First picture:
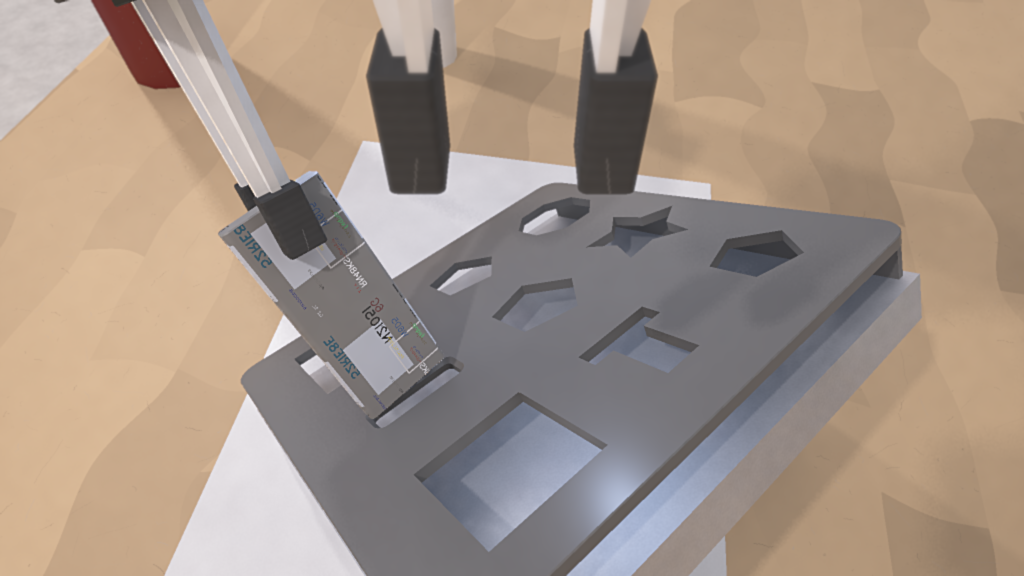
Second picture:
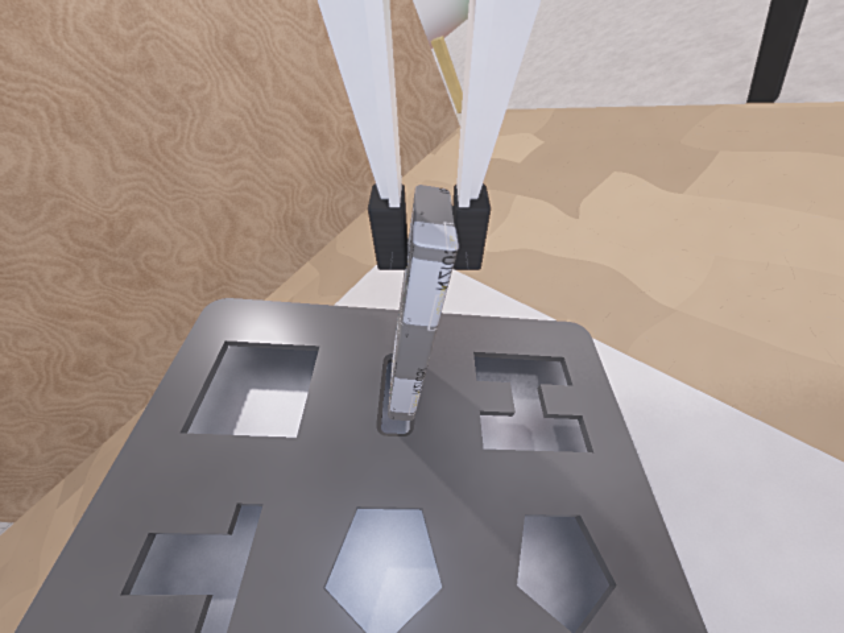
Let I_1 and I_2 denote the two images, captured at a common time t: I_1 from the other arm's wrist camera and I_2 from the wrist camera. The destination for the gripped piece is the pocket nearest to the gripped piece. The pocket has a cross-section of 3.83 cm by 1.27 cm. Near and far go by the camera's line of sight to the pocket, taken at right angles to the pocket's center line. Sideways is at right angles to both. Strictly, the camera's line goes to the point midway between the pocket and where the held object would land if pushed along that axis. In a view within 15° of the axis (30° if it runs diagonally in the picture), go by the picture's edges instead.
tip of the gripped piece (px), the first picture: (405, 383)
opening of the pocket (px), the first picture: (415, 390)
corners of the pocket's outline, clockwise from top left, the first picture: (368, 413), (446, 358), (461, 367), (381, 426)
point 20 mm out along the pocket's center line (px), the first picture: (394, 350)
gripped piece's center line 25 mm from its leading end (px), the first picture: (370, 336)
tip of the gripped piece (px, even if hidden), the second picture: (402, 384)
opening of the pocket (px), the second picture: (397, 391)
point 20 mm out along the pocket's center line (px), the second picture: (399, 370)
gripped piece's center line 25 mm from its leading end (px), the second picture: (409, 349)
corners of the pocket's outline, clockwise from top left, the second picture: (387, 356), (412, 357), (409, 432), (380, 431)
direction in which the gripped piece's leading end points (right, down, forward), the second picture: [-0.16, 0.71, 0.69]
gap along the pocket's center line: 4.0 mm
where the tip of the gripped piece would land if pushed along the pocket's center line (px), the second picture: (402, 388)
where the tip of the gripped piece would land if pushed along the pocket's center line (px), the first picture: (409, 391)

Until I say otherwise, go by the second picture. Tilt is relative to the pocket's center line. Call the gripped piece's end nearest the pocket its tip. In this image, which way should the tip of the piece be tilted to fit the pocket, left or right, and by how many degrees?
Right, 3 degrees

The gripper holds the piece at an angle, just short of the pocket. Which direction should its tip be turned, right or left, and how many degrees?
Right, 3 degrees

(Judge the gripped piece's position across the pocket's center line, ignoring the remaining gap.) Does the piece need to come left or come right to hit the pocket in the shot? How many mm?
Left, 2.1 mm

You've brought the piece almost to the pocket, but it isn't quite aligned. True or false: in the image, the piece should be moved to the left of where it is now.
True

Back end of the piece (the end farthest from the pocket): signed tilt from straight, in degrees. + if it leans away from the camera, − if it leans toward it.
7°

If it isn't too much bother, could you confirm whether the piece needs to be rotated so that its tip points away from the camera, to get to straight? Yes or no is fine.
Yes

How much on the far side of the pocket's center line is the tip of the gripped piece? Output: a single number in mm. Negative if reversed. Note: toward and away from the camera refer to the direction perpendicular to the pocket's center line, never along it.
1.8

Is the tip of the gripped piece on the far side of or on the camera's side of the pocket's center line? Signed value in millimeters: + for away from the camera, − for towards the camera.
1.8

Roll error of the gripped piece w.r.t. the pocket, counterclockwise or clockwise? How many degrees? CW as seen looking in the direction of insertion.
0 deg

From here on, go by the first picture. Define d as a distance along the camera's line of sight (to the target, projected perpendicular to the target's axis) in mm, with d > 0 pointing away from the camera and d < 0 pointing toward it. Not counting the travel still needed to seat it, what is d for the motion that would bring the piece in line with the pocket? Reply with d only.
-1.7

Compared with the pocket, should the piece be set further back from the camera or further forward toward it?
Further forward
